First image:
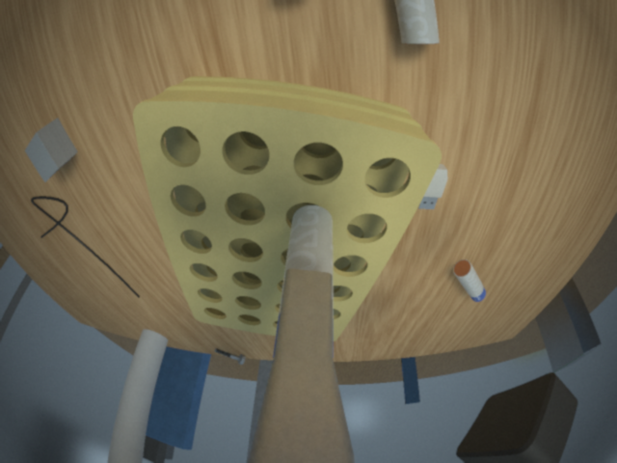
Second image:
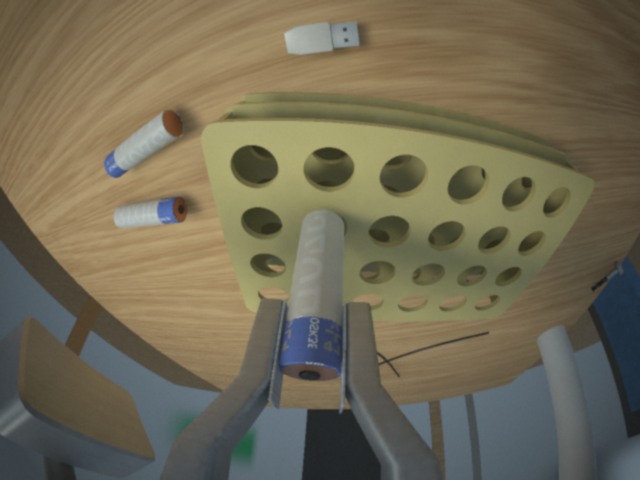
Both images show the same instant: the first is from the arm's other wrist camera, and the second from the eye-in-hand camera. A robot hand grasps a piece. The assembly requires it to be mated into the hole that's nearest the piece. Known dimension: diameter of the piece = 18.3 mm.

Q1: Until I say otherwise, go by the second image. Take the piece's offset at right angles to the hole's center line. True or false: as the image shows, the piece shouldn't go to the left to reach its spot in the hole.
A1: True
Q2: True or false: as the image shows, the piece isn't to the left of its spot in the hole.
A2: False
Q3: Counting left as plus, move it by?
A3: -1 mm
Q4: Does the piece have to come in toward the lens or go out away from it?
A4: out
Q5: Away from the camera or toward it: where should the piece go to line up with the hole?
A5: Away from it
